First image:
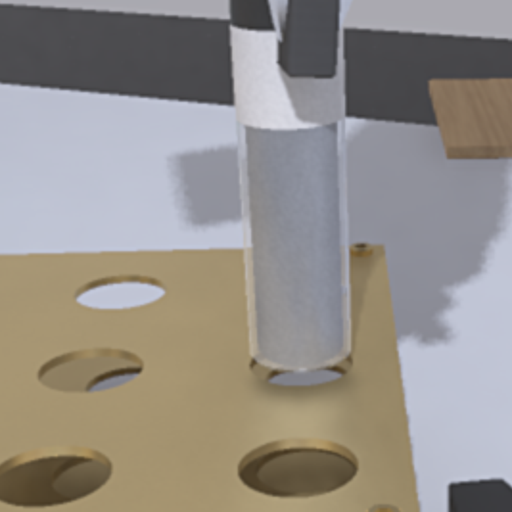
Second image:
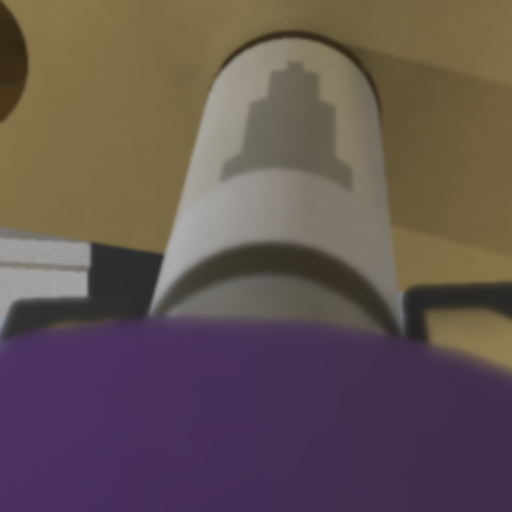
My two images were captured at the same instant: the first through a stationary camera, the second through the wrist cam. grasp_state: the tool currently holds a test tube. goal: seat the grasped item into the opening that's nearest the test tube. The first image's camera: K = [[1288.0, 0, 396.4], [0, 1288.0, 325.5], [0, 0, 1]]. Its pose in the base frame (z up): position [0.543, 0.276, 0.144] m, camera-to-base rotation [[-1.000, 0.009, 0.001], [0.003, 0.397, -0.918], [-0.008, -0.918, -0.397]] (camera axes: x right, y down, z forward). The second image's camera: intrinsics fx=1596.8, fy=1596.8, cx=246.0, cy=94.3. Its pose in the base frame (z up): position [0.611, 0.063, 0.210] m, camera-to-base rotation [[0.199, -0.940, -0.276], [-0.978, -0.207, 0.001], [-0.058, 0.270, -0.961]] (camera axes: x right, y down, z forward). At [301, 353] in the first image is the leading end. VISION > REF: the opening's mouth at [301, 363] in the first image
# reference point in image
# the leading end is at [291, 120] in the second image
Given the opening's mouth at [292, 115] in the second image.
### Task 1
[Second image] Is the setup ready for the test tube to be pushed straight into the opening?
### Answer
Yes. It's lined up and straight, so push it straight in.
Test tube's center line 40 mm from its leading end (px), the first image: [291, 144]
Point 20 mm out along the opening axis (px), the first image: [297, 262]
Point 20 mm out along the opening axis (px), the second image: [286, 174]
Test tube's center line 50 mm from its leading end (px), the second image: [277, 303]
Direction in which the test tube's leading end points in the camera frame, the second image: [0.05, -0.27, 0.96]
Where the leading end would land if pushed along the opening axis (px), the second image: [292, 115]
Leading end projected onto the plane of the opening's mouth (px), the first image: [301, 363]
